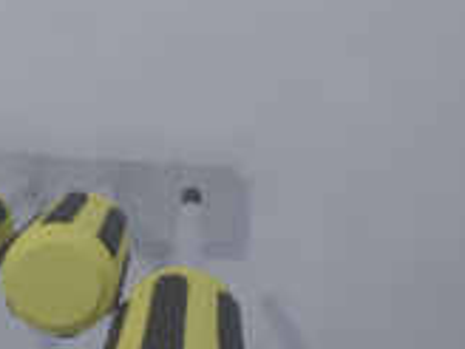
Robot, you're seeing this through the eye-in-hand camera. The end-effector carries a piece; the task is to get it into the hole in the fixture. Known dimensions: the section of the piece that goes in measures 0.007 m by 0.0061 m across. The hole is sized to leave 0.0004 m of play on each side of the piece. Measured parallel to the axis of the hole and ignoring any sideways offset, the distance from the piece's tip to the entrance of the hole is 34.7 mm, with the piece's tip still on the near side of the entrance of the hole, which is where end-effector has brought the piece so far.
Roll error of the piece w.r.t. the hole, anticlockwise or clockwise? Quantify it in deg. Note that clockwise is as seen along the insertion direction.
Hard to tell from this view: somewhere between 27° clockwise and 7° anticlockwise. I'd look again from closer, or from another side.

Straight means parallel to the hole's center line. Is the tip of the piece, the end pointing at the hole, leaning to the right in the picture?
Yes

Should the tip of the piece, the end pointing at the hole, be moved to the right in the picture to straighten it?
No

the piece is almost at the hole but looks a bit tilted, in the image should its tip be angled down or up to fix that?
its tip should be angled down.

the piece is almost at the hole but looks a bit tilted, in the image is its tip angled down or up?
its tip is angled up.

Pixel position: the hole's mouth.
(192, 197)

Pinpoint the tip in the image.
(191, 212)

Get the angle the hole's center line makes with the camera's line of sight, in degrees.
9°

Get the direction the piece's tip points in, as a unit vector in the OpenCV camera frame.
[0.03, 0.03, 1.00]

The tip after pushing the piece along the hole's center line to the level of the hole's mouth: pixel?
(188, 195)
